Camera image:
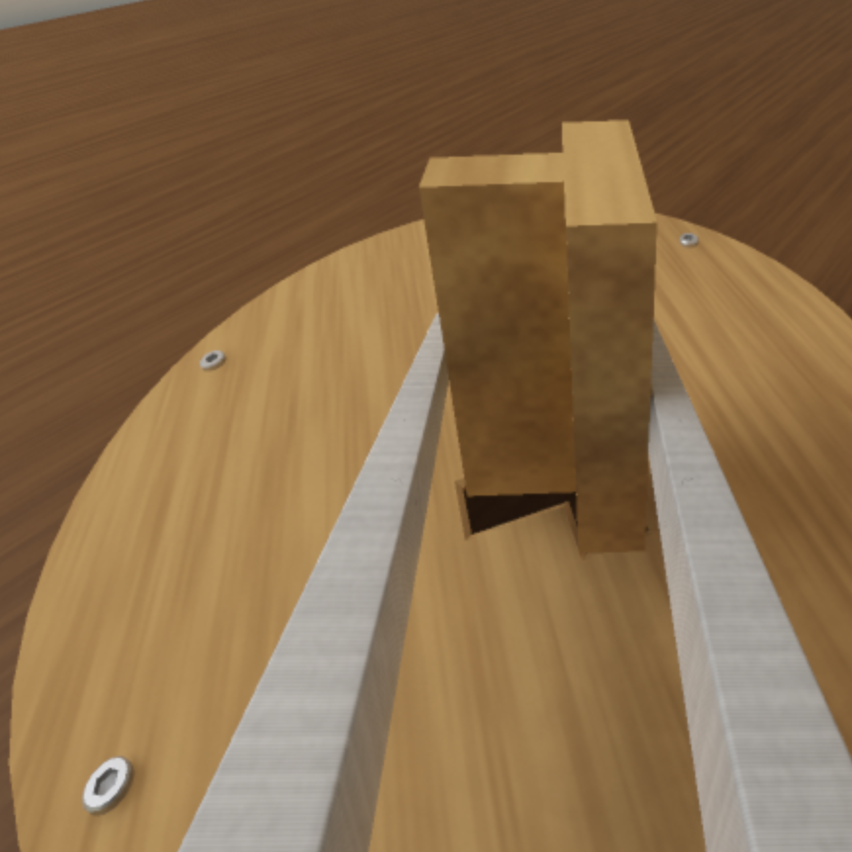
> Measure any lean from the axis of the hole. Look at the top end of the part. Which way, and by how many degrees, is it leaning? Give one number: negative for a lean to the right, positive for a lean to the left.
-2°
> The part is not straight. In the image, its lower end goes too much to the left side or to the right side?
left
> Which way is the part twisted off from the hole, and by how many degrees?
Clockwise, 17°
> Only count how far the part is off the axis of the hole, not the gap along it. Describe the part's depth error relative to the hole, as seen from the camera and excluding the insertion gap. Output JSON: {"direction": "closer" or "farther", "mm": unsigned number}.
{"direction": "closer", "mm": 5}
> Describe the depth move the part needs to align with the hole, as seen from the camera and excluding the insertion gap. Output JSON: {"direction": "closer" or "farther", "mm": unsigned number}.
{"direction": "farther", "mm": 5}
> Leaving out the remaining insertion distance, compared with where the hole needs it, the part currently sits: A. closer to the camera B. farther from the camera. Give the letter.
A
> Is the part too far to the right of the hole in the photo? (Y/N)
Y
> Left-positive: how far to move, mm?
1 mm
